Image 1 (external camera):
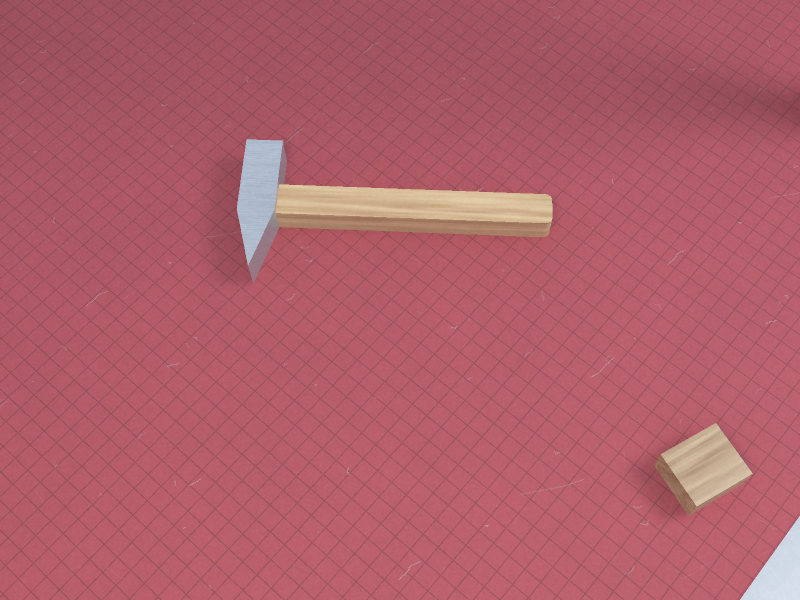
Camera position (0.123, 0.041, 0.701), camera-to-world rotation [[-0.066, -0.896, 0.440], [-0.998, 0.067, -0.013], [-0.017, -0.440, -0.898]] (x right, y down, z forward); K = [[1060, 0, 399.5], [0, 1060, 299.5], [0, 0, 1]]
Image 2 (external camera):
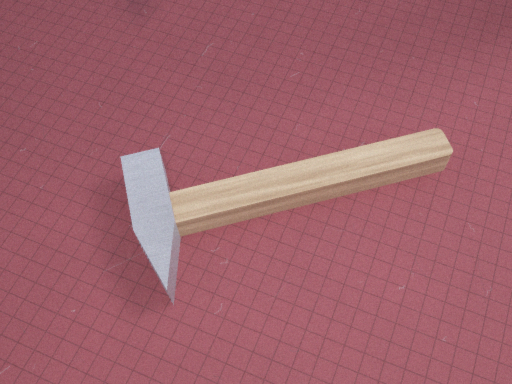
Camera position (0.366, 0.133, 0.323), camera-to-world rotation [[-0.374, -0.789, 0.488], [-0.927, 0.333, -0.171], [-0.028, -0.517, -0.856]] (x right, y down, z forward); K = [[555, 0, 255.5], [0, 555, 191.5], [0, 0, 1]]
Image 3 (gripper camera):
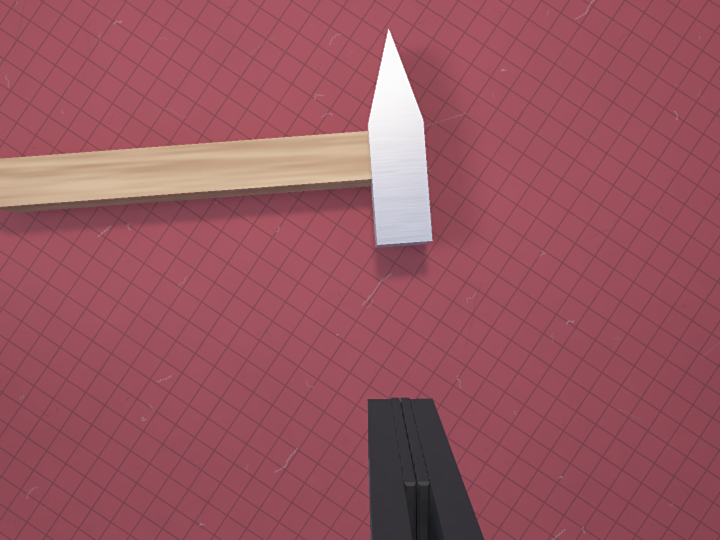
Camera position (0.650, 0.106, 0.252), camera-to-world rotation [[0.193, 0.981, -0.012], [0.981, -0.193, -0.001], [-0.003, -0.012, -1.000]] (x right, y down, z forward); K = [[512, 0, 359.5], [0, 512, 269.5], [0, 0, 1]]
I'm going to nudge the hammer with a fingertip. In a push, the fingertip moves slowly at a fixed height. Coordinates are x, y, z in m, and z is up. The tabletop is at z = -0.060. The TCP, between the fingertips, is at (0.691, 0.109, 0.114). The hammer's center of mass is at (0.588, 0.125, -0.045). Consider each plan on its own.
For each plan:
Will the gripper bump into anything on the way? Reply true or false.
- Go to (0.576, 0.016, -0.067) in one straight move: true
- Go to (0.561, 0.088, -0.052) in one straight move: true
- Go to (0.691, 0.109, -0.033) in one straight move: false
